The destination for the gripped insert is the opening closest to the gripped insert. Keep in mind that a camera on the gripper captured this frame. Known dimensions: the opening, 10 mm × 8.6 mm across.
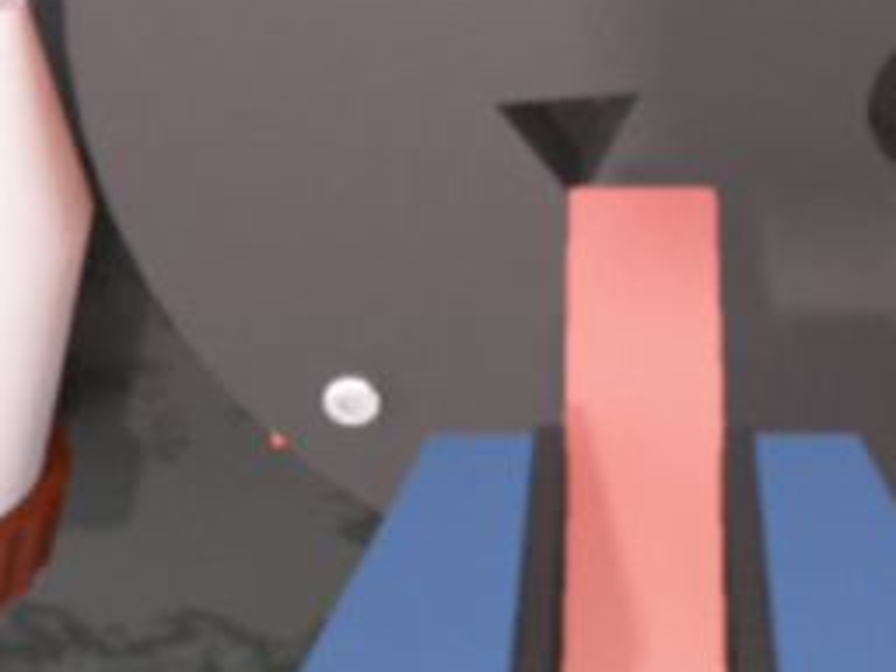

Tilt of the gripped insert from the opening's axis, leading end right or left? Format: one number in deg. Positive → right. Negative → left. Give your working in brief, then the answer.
Leading end at (642, 199)
20 mm back along its center line: (643, 512)
If it were straight, that would be at (655, 400)
The difference has a component of 11.3 px left
At about 18.23 px/mm, that's 11.3 / 18.23 = 0.6 mm
Its tail end leans asin(0.6 / 20) = 2° that way, so its leading end points right
So: 2
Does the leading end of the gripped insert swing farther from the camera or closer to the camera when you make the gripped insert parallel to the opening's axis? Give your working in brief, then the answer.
If it were straight, the gripped insert would be seen about 32° from end-on
It's seen about 64° from end-on
Its tail end leans 64 - 32 = 32° farther from the camera, so its leading end points closer to the camera
So: farther
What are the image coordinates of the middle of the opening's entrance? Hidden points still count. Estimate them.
(571, 135)
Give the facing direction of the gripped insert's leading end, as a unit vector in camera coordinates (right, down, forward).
[-0.01, -0.86, 0.51]
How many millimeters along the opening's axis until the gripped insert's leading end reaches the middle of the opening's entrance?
8.8 mm
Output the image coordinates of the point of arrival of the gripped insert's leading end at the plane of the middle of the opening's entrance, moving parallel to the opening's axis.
(637, 131)
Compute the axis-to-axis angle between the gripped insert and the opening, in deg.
32°
